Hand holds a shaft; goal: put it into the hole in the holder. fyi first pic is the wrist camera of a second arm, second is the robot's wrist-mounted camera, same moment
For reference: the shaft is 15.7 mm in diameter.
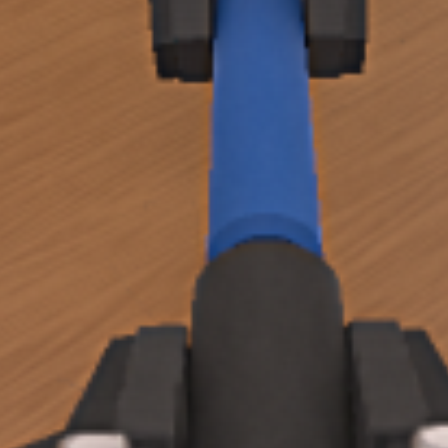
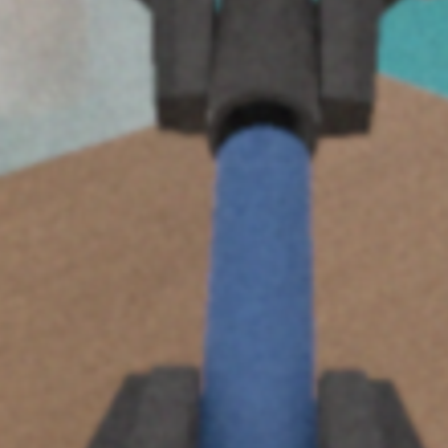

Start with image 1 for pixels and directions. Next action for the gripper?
It's lined up and straight, so push it straight in.
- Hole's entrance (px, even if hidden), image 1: [267, 299]
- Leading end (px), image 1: [265, 268]
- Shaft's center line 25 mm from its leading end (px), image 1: [262, 162]
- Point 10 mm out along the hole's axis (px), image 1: [265, 250]
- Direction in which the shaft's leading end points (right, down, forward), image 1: [0.00, 0.66, -0.75]
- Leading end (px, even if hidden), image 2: [263, 160]
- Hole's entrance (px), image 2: [263, 139]
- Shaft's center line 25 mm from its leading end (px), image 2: [261, 261]
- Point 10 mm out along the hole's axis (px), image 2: [262, 175]
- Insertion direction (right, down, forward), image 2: [0.02, -0.75, 0.67]
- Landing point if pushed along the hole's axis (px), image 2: [263, 139]
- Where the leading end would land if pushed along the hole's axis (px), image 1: [266, 298]
